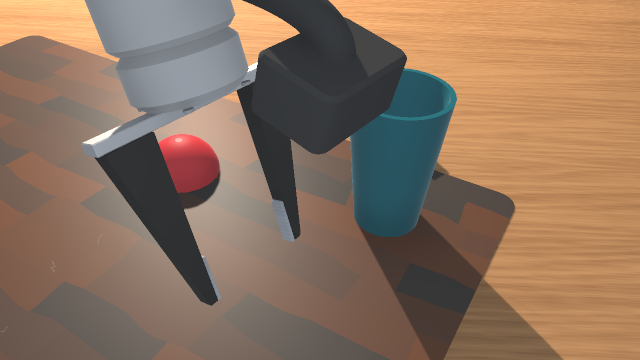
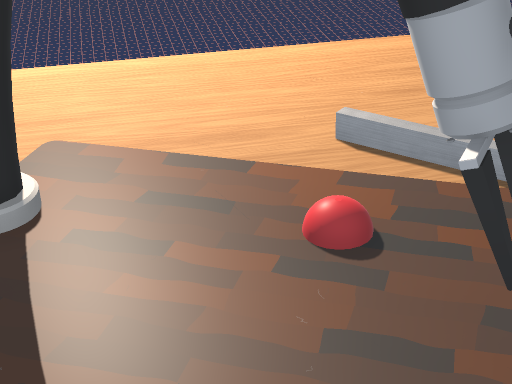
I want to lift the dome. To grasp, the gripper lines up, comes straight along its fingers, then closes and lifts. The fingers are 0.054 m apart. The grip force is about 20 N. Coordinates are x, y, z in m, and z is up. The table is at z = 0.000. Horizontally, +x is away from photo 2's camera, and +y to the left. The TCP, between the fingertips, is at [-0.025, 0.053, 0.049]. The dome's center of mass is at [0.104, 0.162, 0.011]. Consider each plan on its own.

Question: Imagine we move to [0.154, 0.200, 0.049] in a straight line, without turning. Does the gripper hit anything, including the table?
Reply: No

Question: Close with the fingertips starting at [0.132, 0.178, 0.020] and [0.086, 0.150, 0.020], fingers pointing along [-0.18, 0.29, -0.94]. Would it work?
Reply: No.

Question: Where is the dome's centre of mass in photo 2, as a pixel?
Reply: [337, 219]

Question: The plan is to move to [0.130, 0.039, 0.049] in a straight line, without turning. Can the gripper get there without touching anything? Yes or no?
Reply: Yes
